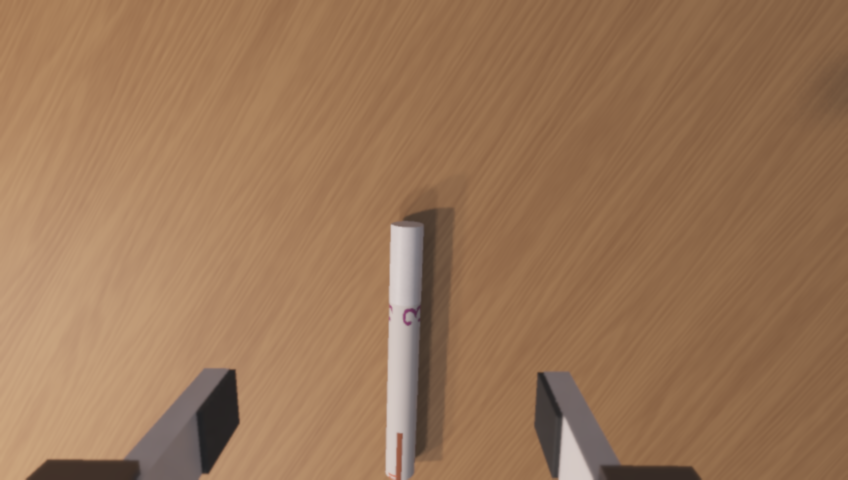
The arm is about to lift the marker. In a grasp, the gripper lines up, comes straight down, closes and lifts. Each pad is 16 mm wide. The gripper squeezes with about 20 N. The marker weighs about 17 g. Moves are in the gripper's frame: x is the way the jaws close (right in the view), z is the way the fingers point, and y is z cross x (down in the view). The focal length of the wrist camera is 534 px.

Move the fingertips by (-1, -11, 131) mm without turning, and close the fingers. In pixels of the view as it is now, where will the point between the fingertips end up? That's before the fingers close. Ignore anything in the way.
(403, 243)

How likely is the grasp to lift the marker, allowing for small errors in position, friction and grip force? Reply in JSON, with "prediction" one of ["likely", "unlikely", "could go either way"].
{"prediction": "could go either way"}

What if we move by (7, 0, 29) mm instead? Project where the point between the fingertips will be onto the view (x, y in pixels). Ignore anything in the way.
(414, 351)

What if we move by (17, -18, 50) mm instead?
(444, 278)

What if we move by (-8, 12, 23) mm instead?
(365, 393)

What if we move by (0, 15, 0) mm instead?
(387, 447)

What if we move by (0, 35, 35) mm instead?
(395, 438)

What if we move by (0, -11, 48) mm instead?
(396, 298)

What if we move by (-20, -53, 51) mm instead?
(336, 175)
